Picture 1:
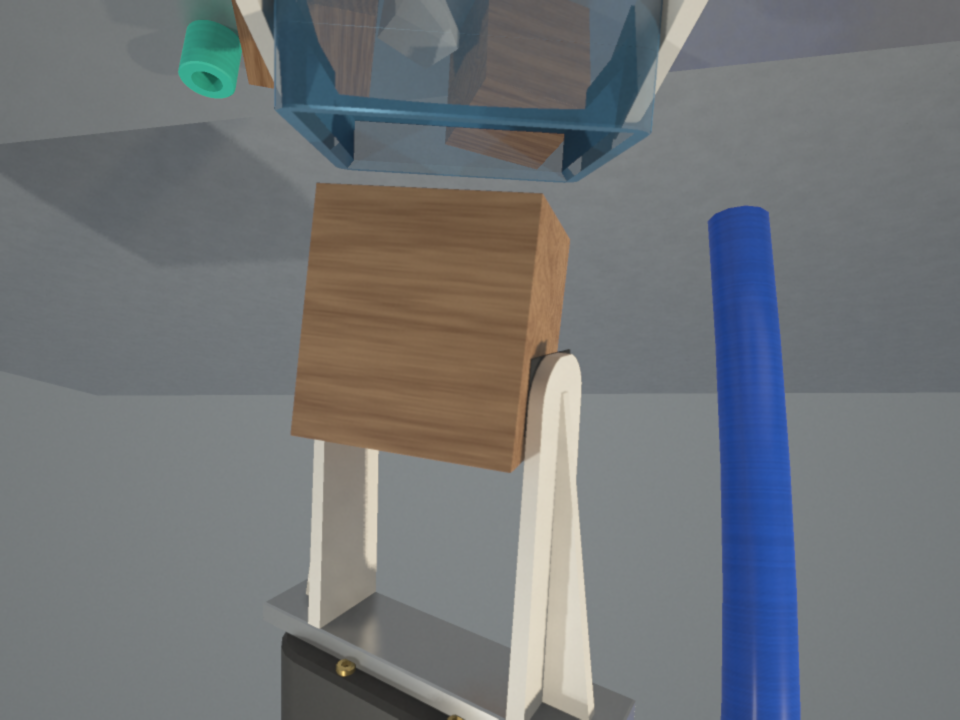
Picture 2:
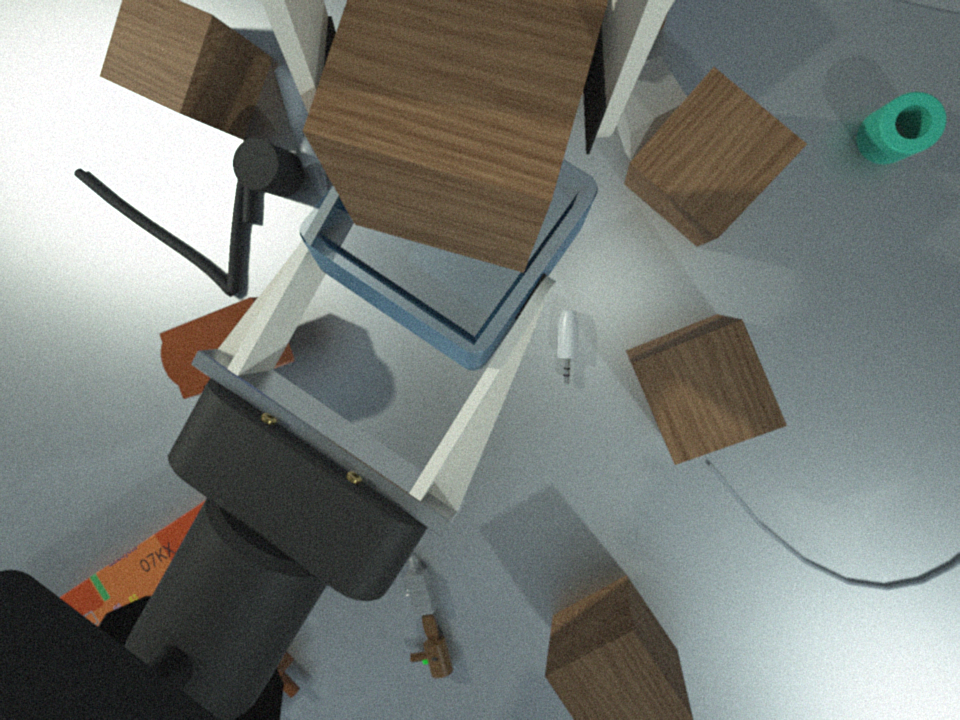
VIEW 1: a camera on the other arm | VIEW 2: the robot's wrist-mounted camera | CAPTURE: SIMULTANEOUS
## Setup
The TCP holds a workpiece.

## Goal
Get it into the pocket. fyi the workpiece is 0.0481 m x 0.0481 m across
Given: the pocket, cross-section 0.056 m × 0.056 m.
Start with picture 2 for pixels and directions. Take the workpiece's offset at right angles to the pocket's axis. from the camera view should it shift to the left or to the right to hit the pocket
to the left
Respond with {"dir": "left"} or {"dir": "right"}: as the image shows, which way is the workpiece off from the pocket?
{"dir": "right"}
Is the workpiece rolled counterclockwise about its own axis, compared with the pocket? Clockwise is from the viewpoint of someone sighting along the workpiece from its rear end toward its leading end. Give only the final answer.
yes
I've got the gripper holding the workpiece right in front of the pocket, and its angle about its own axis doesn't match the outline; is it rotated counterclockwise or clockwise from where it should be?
It's rotated 19° counterclockwise from where it should be.
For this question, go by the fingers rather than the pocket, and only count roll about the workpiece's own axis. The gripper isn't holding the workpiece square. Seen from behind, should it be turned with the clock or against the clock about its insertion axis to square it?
It should be turned against the clock.
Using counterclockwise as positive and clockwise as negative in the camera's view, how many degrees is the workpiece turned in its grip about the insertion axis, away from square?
-15°
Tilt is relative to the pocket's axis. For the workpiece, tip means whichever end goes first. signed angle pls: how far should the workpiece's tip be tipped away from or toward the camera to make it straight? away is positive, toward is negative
-7°
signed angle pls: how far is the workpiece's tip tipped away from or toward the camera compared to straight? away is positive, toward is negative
+7°
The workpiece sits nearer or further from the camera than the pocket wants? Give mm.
Further, 5.6 mm.
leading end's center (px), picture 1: (458, 214)
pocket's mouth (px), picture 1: (461, 154)
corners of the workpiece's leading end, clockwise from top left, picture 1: (316, 182), (542, 193), (570, 239), (402, 228)
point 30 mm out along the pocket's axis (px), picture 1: (455, 288)
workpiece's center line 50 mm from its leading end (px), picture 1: (435, 422)
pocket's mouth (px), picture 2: (450, 207)
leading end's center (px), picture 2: (463, 168)
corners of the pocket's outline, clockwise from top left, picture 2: (428, 93), (580, 187), (474, 334), (317, 229)
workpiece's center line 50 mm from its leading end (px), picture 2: (462, 61)
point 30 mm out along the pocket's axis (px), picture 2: (448, 151)
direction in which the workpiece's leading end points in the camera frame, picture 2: [-0.02, 0.11, 0.99]
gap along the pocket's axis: 12.6 mm
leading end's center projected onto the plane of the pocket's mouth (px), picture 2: (463, 190)
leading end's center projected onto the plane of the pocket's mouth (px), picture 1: (460, 159)
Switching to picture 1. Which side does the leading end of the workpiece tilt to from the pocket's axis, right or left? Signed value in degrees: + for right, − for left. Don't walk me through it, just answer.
+4
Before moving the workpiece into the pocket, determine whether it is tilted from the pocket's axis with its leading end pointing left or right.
right
